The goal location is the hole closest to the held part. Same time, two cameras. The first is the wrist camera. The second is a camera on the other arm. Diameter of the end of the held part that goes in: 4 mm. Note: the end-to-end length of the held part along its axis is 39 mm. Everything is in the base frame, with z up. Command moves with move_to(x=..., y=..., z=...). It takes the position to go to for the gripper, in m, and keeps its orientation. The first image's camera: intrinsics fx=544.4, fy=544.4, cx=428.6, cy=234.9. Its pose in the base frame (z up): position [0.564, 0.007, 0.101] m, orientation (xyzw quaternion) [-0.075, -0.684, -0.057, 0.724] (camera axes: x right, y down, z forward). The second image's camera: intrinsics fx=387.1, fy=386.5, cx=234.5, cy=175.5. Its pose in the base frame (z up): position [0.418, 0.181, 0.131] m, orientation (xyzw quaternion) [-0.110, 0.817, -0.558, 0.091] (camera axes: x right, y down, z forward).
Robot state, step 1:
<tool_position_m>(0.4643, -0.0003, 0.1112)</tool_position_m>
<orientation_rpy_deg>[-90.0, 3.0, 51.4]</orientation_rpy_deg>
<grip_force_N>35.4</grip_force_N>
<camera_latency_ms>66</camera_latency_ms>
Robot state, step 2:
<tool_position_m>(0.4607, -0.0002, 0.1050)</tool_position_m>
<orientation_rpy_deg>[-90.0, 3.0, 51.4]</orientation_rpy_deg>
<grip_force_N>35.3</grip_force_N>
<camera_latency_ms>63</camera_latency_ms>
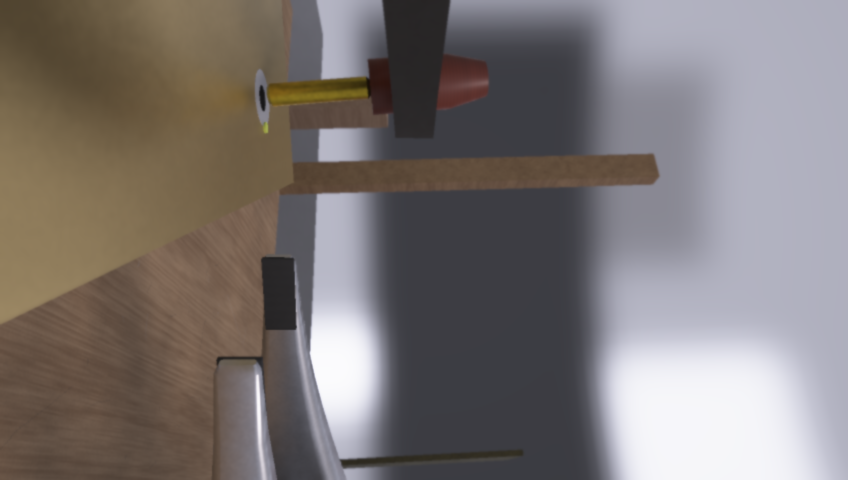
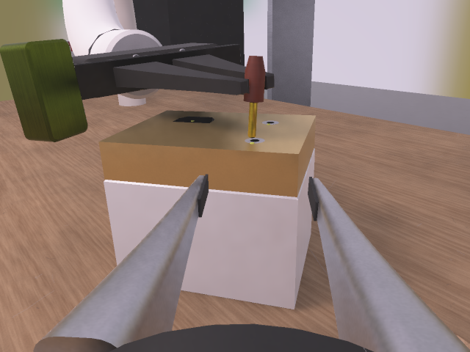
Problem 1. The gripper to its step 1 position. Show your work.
Now at (0.4607, -0.0002, 0.1050)
Move by (0.0036, -0.0001, 0.0062)
x: 0.4607 + 0.0036 = 0.4643
y: -0.0002 - 0.0001 = -0.0003
z: 0.1050 + 0.0062 = 0.1112
Answer: move_to(x=0.4643, y=-0.0003, z=0.1112)
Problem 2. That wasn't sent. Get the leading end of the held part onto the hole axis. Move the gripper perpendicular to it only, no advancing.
move_to(x=0.4591, y=0.0002, z=0.1050)
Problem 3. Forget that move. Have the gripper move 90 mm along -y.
move_to(x=0.4607, y=-0.0902, z=0.1050)
